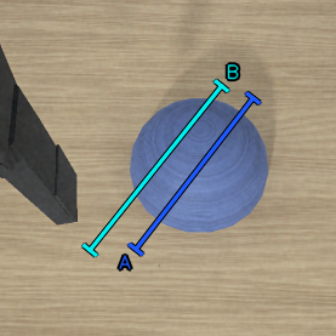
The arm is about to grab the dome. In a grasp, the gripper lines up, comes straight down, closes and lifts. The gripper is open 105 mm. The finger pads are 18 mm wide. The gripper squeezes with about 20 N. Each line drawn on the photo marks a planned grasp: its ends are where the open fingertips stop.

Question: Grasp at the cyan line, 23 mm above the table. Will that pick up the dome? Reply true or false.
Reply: false
